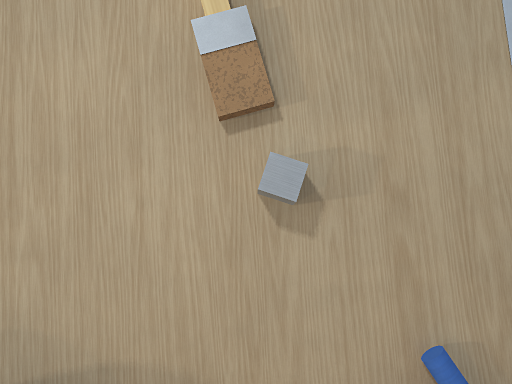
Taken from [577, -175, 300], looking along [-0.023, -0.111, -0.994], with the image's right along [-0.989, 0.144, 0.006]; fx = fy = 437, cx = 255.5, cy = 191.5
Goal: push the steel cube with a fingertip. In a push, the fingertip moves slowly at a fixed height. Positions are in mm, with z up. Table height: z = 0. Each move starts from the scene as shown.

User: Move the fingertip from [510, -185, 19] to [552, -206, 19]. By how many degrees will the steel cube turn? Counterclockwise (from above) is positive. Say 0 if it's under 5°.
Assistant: -16

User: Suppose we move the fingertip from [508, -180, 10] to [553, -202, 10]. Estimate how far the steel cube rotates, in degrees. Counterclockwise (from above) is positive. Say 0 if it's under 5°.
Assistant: -39

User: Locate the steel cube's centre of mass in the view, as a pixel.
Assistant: [281, 179]
